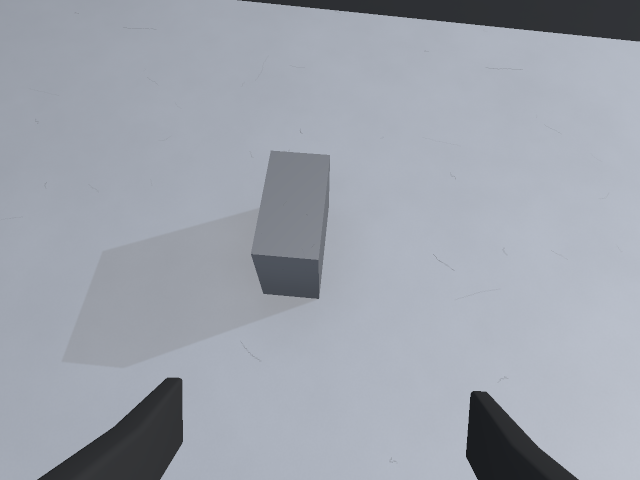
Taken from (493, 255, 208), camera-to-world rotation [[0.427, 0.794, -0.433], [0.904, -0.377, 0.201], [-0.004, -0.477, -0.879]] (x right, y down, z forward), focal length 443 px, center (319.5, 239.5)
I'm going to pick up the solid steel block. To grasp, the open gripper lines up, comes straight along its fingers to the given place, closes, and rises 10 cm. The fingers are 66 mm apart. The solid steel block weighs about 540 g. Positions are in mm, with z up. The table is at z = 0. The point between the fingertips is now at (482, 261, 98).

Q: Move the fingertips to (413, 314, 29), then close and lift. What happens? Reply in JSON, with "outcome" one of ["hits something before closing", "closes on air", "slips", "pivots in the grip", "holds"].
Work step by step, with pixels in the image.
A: Open fingertips: (290, 237) and (433, 243)
Their height above the table: 29 mm
Way in: a finger hits the solid steel block at (284, 256).
Answer: {"outcome": "hits something before closing"}
